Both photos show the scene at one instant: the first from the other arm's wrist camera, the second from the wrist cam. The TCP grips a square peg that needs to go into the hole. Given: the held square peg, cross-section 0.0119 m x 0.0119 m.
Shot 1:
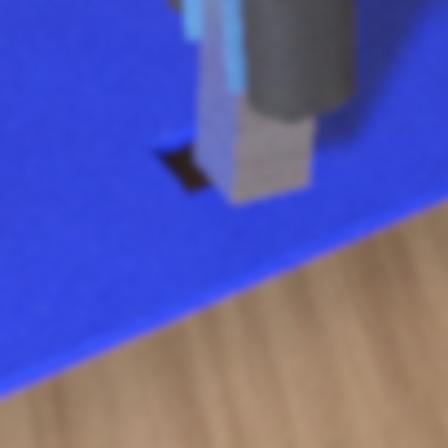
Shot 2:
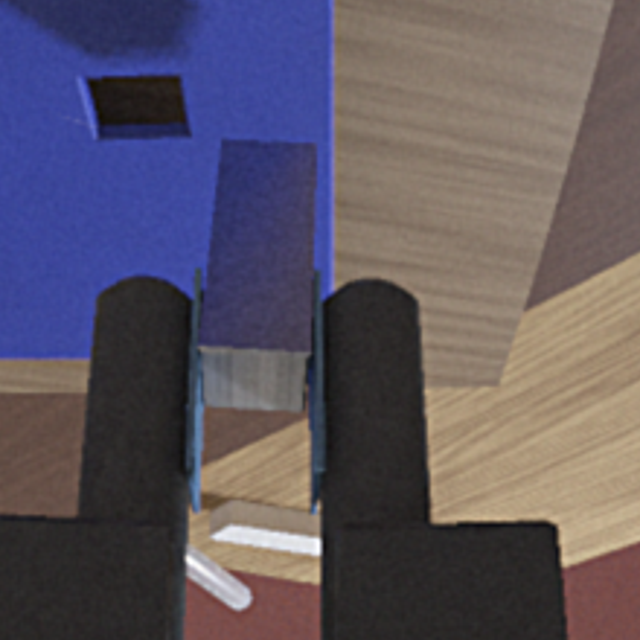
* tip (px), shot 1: (251, 175)
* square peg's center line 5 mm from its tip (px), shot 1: (253, 145)
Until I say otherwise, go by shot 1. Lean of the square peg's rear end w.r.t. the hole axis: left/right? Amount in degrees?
6° right
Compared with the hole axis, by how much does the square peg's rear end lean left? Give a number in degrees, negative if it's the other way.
-6
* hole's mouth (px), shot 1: (207, 154)
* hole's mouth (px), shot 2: (136, 108)
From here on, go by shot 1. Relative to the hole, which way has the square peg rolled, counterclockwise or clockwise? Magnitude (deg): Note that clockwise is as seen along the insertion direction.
4° clockwise
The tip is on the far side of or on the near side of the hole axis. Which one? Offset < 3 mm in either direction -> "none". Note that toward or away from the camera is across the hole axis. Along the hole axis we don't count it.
near side
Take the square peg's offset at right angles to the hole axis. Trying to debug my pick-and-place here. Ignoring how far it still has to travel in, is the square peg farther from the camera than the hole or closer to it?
Closer
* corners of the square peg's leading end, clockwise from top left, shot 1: (199, 163), (268, 146), (304, 187), (233, 205)
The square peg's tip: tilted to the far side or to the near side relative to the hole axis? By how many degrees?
6° to the near side
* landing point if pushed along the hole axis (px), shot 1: (254, 225)
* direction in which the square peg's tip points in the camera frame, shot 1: [-0.08, 0.83, 0.55]
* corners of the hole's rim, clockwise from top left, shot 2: (80, 79), (178, 75), (189, 136), (97, 139)
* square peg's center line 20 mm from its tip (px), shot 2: (259, 296)
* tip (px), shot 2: (268, 171)
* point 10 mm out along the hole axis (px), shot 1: (202, 101)
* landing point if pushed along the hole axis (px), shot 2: (269, 113)
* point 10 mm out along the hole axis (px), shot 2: (130, 169)
